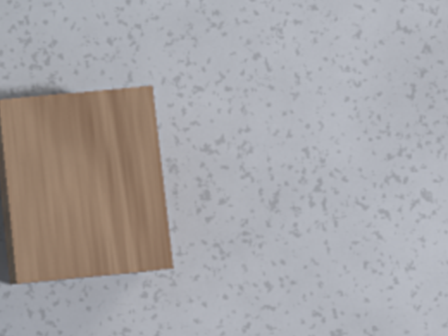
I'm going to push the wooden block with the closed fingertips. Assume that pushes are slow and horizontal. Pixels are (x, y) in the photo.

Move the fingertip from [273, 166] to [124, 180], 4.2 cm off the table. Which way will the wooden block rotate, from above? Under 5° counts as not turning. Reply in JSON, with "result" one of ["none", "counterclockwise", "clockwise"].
{"result": "none"}
